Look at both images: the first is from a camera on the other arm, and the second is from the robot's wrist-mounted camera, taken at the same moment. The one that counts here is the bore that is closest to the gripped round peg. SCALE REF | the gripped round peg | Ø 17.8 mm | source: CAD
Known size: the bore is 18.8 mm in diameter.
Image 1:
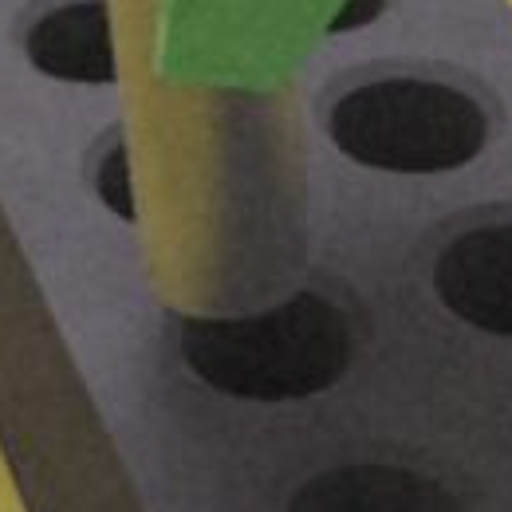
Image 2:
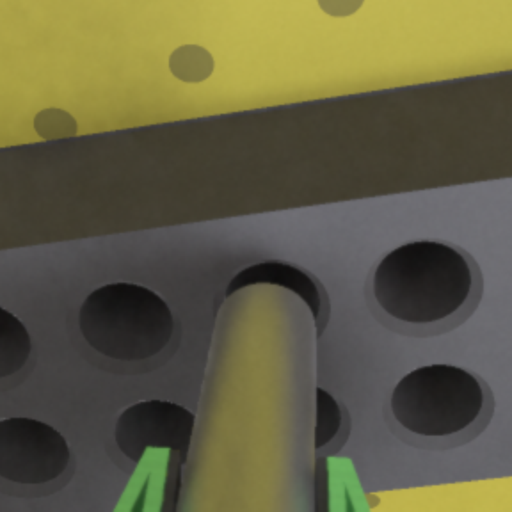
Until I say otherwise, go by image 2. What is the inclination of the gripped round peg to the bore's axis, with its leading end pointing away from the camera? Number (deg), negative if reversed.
5
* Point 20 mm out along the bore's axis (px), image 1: (270, 185)
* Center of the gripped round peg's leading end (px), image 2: (265, 327)
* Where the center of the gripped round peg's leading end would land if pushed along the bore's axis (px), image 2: (266, 289)
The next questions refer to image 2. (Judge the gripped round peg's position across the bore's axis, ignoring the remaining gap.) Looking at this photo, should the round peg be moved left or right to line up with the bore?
It should be moved right.
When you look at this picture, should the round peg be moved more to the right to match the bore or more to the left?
right
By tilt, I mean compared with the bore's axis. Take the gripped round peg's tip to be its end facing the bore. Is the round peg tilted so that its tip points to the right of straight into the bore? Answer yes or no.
yes
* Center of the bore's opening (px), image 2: (271, 309)
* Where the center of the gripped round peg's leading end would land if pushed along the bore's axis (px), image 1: (226, 337)
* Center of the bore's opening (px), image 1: (267, 327)
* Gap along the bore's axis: 1.13 cm
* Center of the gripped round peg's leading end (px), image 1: (227, 259)
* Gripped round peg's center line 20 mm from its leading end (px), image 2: (257, 402)
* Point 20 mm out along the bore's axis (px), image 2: (269, 383)
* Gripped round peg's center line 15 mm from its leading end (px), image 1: (216, 153)
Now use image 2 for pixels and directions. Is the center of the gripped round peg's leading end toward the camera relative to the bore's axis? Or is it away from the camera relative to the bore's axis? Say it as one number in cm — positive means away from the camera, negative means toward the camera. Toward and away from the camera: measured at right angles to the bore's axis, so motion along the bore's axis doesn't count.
-0.46
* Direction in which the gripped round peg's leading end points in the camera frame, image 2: [0.05, -0.29, 0.96]
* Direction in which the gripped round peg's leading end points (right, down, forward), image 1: [0.18, 0.76, 0.62]
